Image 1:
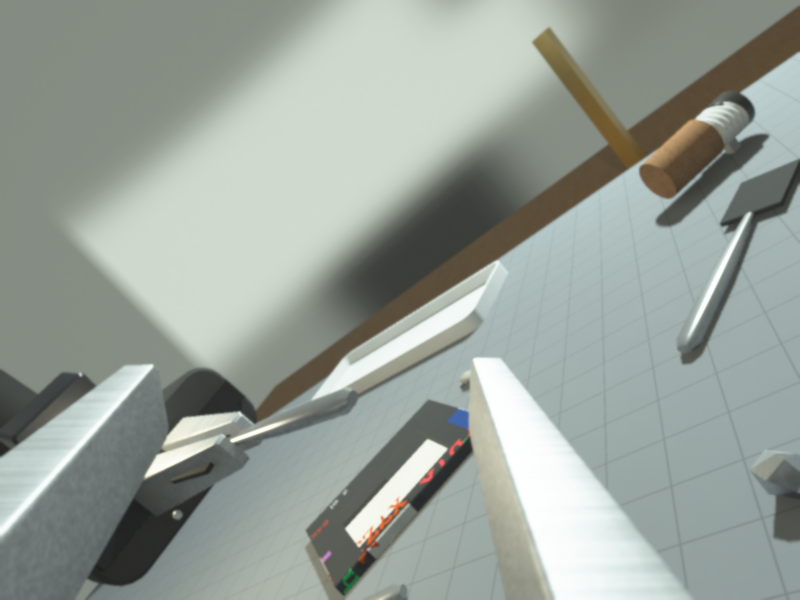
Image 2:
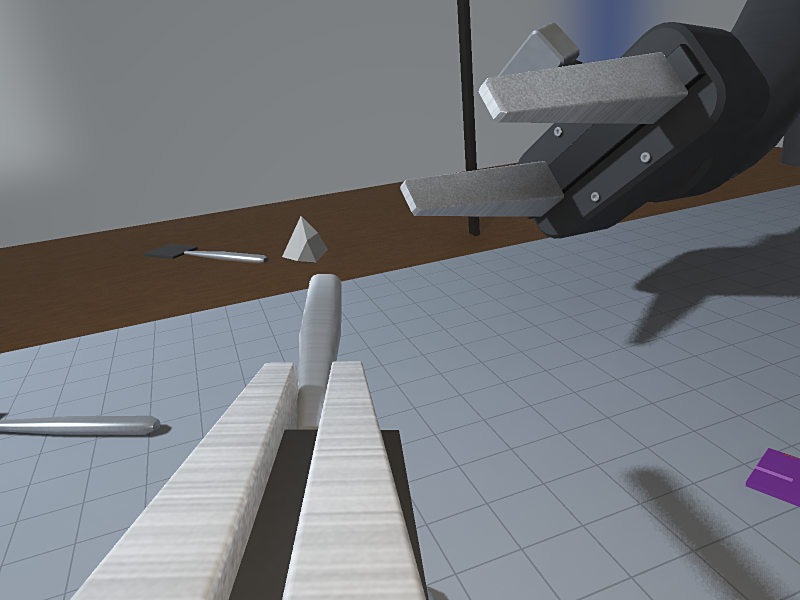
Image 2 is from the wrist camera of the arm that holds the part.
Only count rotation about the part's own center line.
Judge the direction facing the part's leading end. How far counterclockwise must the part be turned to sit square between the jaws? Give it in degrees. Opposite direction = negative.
-4
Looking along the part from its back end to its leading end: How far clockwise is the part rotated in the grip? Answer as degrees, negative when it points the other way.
4
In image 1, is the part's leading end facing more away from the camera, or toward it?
Toward
